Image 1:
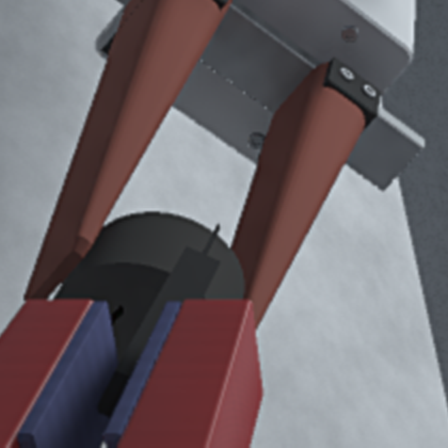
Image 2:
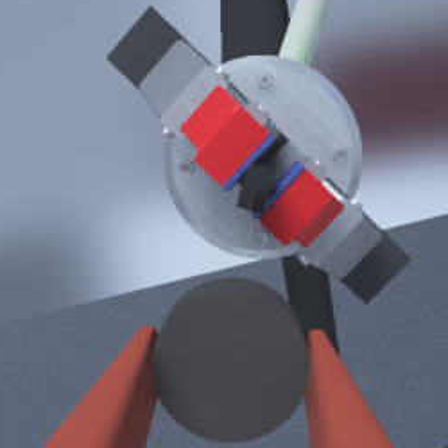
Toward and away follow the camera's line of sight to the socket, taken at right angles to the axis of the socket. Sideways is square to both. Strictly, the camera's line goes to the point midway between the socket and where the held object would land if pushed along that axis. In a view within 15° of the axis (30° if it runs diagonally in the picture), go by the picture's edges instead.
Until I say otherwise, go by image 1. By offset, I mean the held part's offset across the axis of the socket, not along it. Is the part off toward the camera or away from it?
toward
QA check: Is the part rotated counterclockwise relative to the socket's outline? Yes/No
Yes
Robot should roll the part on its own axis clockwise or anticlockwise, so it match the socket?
clockwise
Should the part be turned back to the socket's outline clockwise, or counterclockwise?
clockwise
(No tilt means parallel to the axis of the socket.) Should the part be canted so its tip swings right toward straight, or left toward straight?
Left
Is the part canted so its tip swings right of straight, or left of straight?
Right
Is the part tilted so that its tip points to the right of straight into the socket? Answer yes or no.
yes
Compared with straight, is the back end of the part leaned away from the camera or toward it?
Toward the camera
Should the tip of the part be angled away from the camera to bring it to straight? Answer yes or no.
no
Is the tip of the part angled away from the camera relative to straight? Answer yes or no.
yes
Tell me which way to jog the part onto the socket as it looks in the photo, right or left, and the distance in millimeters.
Left, 8 millimeters
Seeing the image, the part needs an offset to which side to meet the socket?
The left
